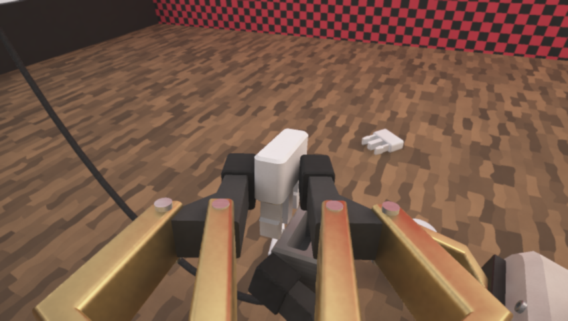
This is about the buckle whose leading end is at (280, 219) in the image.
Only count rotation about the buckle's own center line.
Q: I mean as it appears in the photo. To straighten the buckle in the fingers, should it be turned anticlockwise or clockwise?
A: Anticlockwise
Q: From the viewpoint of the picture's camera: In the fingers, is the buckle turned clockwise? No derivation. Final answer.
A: Yes
